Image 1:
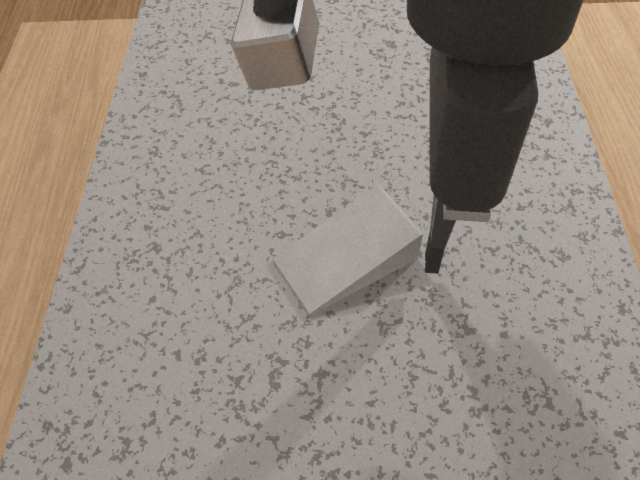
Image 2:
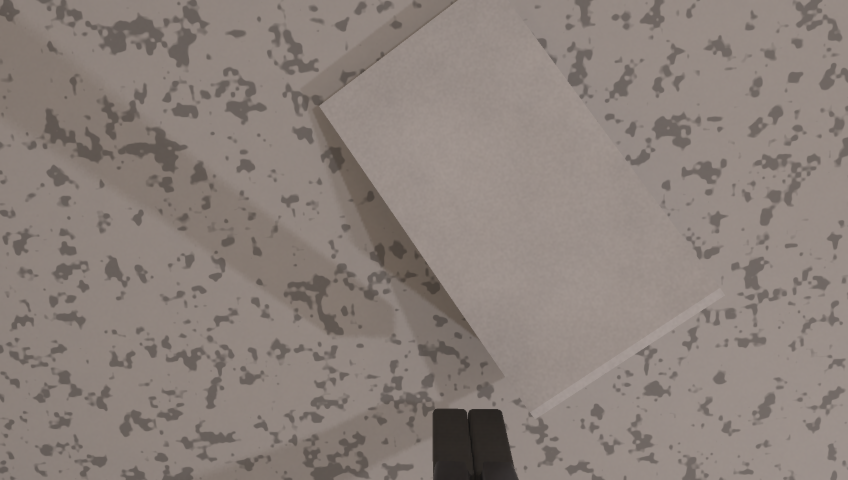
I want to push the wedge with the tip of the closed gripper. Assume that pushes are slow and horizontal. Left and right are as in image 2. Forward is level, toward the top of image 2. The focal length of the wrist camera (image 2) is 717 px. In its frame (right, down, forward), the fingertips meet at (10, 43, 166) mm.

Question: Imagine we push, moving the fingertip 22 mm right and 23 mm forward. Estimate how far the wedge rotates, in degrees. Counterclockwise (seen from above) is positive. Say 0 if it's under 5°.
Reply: 21

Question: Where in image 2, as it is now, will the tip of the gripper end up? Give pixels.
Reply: (564, 332)

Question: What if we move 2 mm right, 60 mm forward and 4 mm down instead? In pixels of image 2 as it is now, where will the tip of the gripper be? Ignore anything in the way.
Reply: (477, 163)
